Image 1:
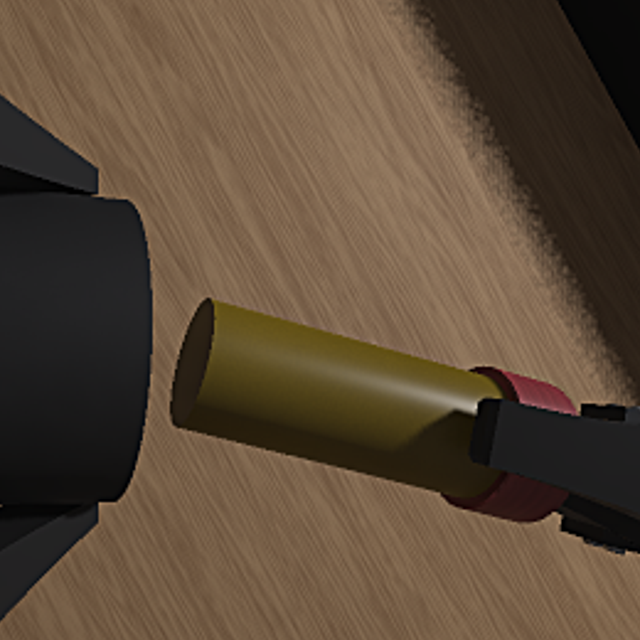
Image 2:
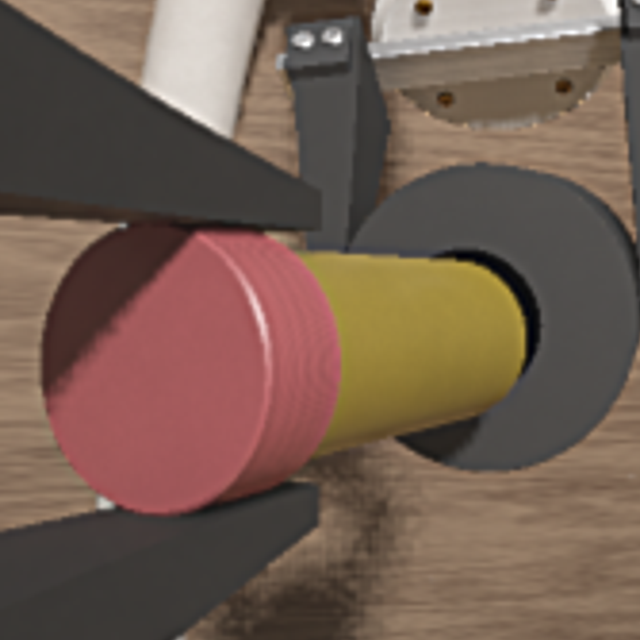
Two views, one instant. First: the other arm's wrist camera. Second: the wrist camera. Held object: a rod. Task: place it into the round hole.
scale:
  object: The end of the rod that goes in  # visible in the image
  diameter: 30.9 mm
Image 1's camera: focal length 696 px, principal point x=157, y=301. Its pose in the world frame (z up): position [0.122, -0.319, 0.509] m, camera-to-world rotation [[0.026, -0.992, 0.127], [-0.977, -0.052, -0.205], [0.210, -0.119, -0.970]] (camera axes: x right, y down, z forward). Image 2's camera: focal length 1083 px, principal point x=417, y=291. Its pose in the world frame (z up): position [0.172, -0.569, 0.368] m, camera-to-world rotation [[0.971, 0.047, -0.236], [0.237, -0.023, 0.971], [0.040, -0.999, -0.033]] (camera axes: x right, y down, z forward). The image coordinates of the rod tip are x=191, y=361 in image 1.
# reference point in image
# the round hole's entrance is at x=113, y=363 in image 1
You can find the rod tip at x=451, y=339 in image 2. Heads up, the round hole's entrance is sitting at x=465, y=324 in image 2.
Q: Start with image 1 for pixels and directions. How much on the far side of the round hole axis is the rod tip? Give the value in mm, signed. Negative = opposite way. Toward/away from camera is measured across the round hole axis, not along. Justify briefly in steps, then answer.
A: Image 1: tip at x=191, y=361, round hole at x=113, y=363
Image 2: tip at x=451, y=339, round hole at x=465, y=324
Let g be the gap along the axis, d the offset away from image 1's camera, and s the offset downward in image 1
s ≈ -0.9 mm
In image 1 it looks 18.1 mm out along the axis: 0.98 g - 0.2 d = 18.1
In image 2 it looks 1.3 mm across the axis (down is positive): 0.87 d - 0.49 s = 1.3
Solving: g = 18.7 mm, d = 1.0 mm
Answer: 1.0

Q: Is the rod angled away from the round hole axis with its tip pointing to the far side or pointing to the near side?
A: Far side

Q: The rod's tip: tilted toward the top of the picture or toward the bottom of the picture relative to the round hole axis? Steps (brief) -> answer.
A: Tip at x=191, y=361
50 mm back along its center line: x=384, y=413
If it were straight, that would be at x=380, y=369
The difference has a component of 43.3 px toward the bottom of the picture
At about 4.06 px/mm, that's 43.3 / 4.06 = 10.7 mm
Its tail end leans asin(10.7 / 50) = 12° that way, so its tip points toward the top of the picture
Answer: Up
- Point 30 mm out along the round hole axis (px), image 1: x=237, y=367
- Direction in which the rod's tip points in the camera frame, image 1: [-0.95, -0.26, -0.16]
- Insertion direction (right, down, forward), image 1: [-0.96, -0.06, -0.26]
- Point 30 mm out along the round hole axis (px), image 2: x=434, y=342
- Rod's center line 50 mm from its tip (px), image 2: x=319, y=352
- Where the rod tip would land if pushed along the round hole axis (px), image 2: x=470, y=328
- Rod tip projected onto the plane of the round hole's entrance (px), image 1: x=112, y=358

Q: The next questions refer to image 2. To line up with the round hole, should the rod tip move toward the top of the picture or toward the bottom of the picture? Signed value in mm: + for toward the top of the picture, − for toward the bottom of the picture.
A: 0.9
